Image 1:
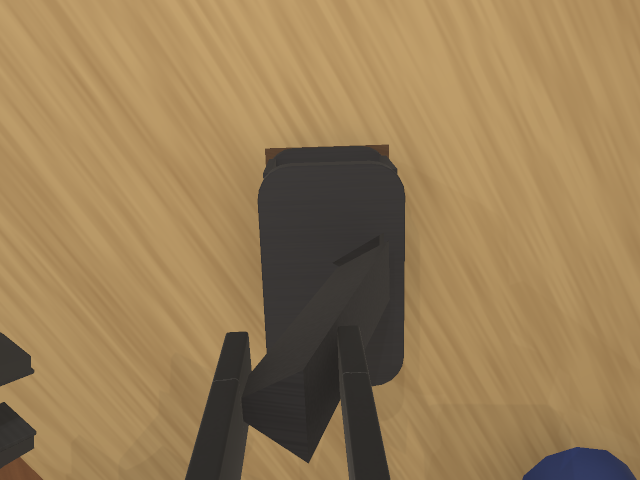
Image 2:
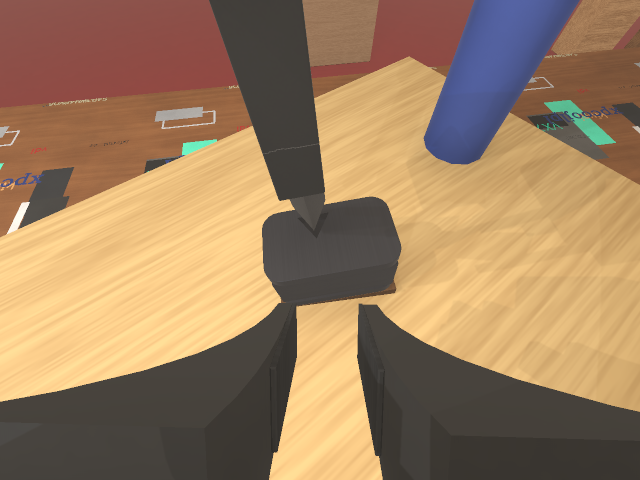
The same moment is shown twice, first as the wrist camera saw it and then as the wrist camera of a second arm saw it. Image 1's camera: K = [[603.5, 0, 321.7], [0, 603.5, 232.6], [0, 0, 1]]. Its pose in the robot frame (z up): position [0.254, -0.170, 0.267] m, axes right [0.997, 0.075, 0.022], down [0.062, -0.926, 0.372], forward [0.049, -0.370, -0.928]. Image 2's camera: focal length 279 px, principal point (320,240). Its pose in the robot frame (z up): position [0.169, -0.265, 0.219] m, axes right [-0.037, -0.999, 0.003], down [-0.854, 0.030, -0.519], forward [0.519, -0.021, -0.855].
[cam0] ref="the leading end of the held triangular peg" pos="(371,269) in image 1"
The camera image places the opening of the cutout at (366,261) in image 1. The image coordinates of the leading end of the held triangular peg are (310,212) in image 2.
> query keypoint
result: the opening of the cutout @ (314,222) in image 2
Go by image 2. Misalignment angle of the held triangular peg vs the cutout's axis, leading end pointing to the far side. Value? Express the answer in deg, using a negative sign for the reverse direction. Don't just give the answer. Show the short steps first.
Leading end at (310,212)
20 mm back along its center line: (307,201)
If it were straight, that would be at (306,193)
The difference has a component of 7.6 px to the near side
At about 1.26 px/mm, that's 7.6 / 1.26 = 6.0 mm
Its tail end leans asin(6.0 / 20) = 17° that way, so its leading end points to the far side
So: 17
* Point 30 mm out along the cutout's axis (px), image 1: (374,289)
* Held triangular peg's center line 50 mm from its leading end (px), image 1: (335,324)
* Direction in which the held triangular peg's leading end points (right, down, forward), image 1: [0.28, -0.26, 0.92]
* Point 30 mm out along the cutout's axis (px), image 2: (308,195)
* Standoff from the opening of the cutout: 11.6 mm
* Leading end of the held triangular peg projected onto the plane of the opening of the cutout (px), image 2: (312,222)
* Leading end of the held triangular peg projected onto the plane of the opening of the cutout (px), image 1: (368,259)
